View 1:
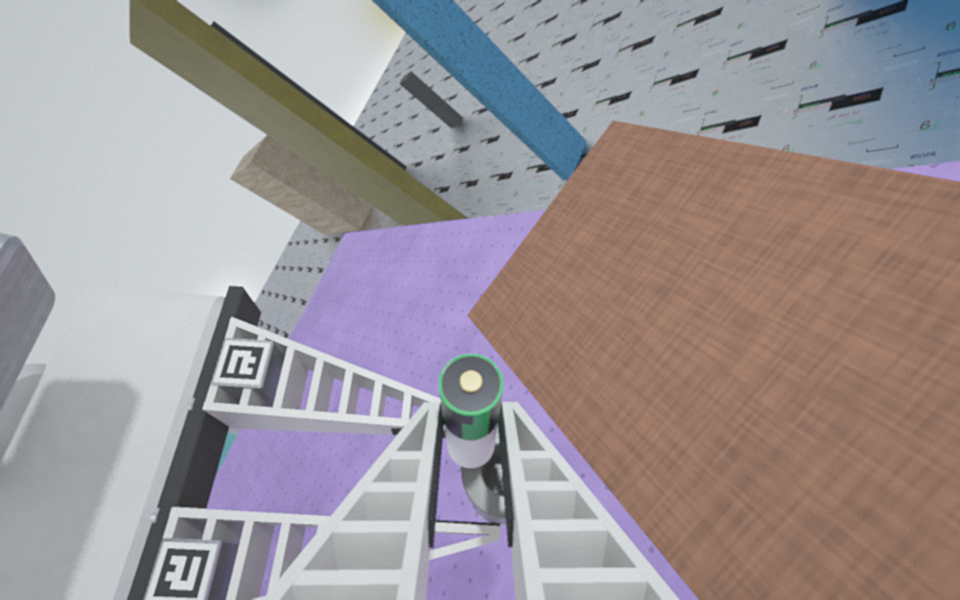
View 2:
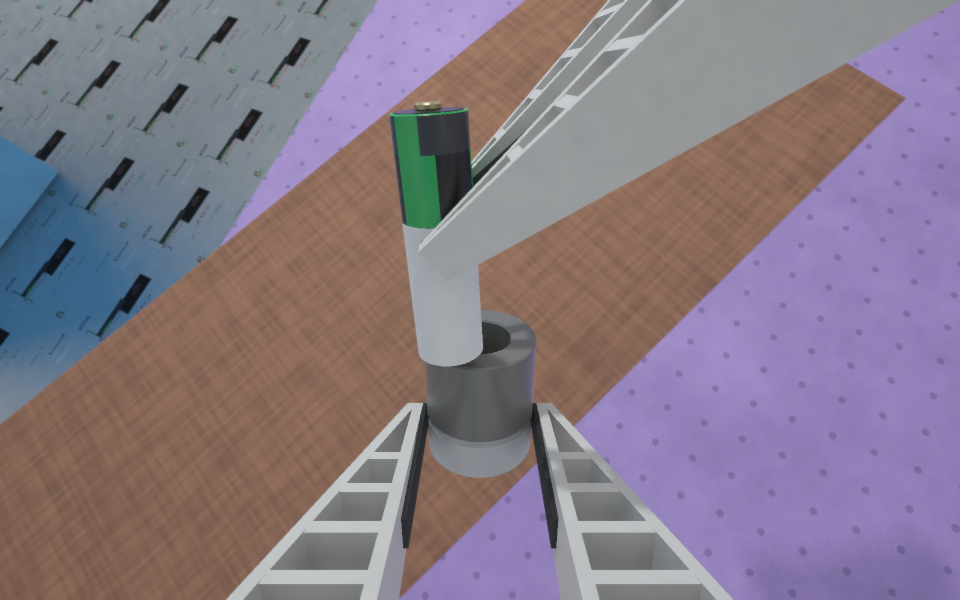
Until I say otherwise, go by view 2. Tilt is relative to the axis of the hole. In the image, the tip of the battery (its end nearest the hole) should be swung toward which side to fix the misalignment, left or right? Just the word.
left
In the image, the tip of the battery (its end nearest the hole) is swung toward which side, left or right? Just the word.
right
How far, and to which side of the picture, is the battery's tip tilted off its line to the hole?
3° to the right
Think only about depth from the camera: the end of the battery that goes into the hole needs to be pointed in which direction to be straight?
Away from the camera
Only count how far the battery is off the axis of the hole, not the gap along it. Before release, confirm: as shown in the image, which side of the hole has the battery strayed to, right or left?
Left
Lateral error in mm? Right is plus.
-6.7 mm
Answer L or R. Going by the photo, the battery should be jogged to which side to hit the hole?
R
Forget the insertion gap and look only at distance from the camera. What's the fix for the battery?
Move it away from the camera.
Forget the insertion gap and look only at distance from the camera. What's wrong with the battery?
Too close to the camera.
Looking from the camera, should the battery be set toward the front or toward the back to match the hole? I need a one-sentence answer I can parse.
It should be set toward the back.
